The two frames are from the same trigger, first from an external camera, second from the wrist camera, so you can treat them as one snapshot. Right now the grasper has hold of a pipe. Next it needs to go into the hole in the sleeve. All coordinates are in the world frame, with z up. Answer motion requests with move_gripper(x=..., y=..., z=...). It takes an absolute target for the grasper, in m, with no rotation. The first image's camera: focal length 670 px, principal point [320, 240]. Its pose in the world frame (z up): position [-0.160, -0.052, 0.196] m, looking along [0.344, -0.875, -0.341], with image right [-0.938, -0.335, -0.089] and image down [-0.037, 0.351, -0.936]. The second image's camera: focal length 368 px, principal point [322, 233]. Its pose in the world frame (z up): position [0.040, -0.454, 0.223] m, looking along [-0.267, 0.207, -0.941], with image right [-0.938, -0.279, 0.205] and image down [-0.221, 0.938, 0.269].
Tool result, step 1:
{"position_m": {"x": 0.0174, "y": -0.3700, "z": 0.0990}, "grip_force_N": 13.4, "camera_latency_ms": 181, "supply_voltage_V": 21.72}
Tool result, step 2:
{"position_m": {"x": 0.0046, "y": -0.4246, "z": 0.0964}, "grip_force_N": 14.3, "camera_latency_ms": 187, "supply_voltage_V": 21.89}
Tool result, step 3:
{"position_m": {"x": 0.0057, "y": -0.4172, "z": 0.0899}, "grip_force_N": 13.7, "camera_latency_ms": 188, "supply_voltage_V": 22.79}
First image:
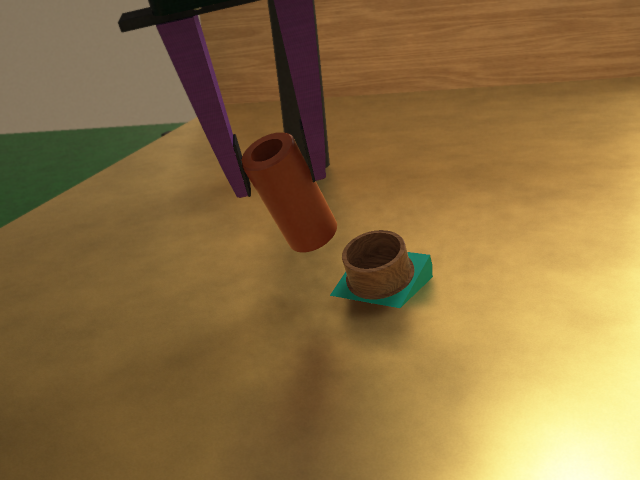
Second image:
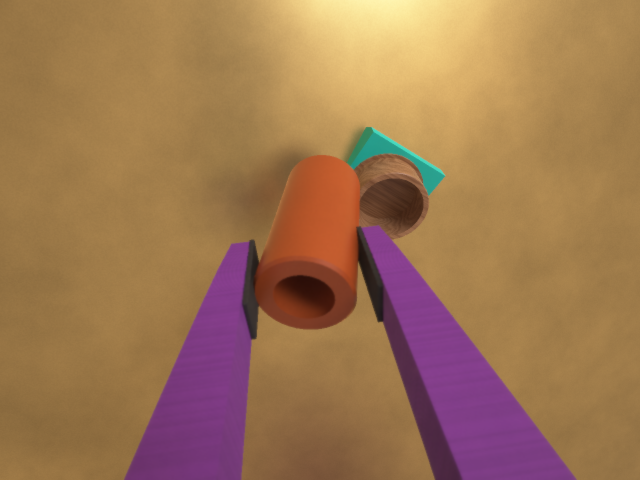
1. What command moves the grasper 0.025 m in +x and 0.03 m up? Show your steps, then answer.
Now at {"x": 0.0057, "y": -0.4172, "z": 0.0899}
Move by {"x": 0.0250, "y": 0.0000, "z": 0.0300}
x: 0.0057 + 0.0250 = 0.0307
y: -0.4172 + 0.0000 = -0.4172
z: 0.0899 + 0.0300 = 0.1199
Answer: move_gripper(x=0.0307, y=-0.4172, z=0.1199)
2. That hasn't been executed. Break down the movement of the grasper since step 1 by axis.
{"x": -0.0117, "y": -0.0472, "z": -0.0091}
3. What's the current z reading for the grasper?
0.0899
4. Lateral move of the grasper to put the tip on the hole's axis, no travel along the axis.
move_gripper(x=-0.0347, y=-0.4115, z=0.0910)
